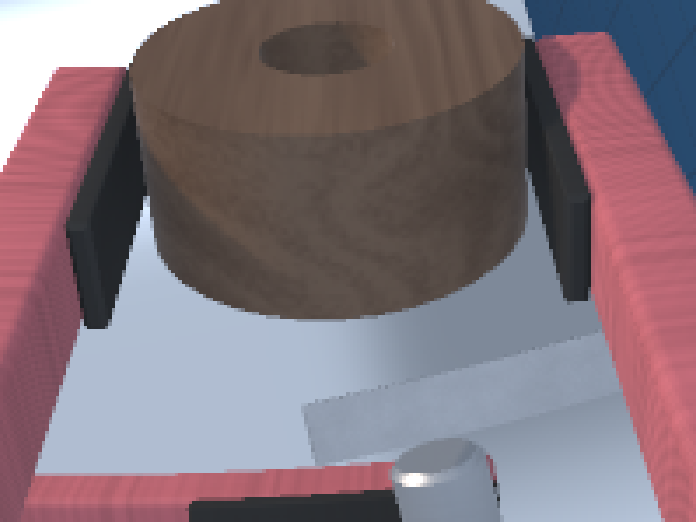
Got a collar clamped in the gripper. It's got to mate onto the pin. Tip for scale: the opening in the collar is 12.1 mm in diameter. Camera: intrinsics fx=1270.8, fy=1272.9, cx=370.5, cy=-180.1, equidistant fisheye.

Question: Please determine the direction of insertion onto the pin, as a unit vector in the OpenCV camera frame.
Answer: [0.24, 0.97, -0.08]
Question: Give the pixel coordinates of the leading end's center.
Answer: (340, 216)
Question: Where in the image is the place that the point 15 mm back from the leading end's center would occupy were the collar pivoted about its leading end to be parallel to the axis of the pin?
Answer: (301, 63)
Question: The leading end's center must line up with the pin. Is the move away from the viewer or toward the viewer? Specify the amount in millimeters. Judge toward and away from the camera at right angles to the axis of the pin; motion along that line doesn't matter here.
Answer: Toward, 2.7 mm
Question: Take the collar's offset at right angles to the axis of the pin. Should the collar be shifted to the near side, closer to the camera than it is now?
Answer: Yes
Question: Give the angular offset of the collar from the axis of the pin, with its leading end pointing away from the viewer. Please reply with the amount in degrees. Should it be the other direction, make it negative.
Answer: 18
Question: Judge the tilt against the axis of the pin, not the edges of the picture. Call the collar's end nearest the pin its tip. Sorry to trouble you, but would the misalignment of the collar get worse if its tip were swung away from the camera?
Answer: Yes
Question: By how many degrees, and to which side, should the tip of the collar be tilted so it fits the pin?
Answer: 8° to the right
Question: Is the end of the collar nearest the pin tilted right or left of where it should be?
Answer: left
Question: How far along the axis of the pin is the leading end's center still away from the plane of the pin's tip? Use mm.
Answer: 25.1 mm
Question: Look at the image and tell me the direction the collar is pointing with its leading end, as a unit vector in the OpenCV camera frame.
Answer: [0.06, 0.97, 0.21]
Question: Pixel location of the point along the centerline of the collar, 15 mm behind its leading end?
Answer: (328, 71)
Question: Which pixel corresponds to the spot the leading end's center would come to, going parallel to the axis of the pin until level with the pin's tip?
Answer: (403, 453)
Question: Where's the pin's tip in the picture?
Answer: (435, 456)
